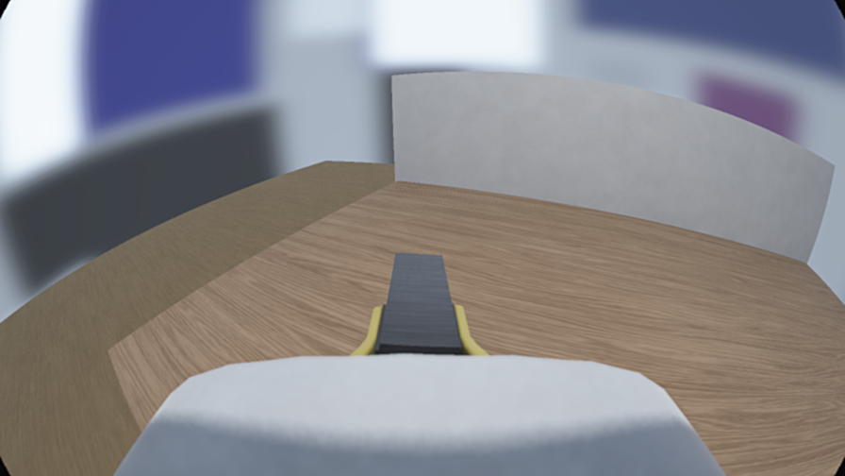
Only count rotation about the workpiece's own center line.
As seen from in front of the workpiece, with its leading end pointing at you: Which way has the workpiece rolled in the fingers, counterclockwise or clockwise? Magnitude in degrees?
5° counterclockwise
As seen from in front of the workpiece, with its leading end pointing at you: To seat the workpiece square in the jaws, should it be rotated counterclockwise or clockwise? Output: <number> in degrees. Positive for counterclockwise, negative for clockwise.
-5
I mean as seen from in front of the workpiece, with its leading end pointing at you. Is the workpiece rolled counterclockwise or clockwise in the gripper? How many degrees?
5° counterclockwise
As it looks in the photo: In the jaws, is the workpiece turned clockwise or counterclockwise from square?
Clockwise
